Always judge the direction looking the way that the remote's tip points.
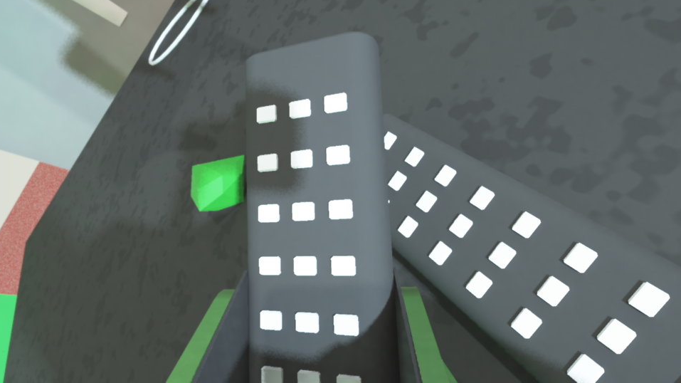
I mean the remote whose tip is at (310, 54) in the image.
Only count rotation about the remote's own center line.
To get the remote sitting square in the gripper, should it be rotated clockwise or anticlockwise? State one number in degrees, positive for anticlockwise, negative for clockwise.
-15

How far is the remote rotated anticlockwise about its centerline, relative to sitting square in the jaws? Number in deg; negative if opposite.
15
